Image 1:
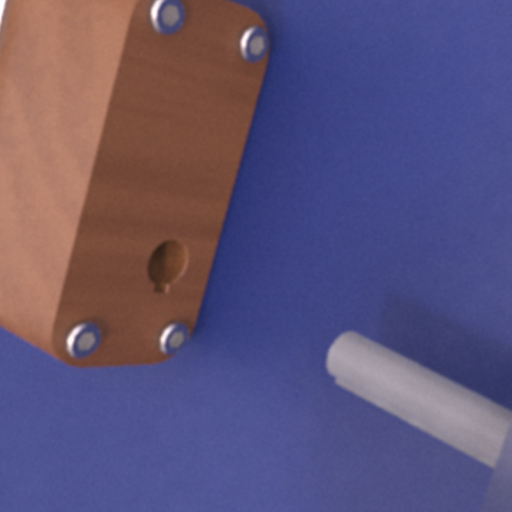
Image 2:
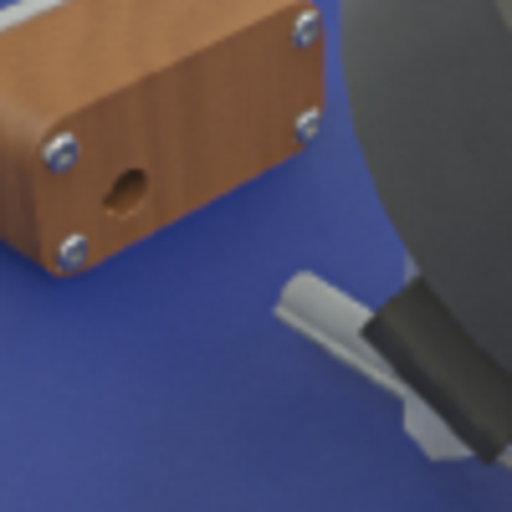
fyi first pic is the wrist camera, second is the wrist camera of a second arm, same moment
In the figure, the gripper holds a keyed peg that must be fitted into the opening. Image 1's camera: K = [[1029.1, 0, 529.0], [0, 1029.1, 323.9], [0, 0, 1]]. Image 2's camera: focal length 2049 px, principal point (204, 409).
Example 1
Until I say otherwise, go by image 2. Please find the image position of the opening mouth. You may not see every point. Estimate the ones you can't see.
(129, 193)
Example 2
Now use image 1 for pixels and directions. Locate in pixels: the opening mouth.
(168, 263)
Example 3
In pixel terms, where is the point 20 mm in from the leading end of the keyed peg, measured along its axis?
(441, 404)
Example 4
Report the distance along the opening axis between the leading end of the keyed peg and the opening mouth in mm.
41 mm
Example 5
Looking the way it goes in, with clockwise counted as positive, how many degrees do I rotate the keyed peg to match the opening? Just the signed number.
+16
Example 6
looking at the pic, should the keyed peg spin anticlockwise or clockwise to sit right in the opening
clockwise
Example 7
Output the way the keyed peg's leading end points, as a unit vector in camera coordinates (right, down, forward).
[-0.83, -0.38, 0.42]
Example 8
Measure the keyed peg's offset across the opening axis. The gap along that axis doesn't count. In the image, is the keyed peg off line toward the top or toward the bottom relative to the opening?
Toward the bottom
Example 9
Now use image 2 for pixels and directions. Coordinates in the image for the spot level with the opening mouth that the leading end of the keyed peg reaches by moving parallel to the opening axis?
(125, 191)
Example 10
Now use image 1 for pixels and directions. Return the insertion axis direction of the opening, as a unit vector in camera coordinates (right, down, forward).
[-0.83, -0.35, 0.43]
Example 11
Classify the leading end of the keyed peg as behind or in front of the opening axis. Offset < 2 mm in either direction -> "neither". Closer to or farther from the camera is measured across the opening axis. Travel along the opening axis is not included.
neither
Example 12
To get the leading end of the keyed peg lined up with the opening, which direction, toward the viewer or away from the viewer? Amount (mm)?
0 mm
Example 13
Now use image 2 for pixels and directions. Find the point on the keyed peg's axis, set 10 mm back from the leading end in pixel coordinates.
(340, 322)
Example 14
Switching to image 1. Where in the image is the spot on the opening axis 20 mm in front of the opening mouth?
(249, 301)
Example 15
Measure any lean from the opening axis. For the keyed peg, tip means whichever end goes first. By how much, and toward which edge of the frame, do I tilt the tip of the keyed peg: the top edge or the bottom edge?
2° toward the bottom edge
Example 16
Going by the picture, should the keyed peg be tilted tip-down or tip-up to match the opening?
tip-down
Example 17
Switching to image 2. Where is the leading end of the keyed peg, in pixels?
(296, 294)
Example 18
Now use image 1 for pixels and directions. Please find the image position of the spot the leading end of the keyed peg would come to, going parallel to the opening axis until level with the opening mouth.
(163, 267)
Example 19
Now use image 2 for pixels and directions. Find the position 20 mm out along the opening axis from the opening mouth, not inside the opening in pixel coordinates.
(208, 240)
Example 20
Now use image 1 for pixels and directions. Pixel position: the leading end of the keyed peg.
(341, 352)
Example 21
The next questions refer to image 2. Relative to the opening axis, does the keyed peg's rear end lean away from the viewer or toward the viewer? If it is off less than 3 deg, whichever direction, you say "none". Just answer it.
none
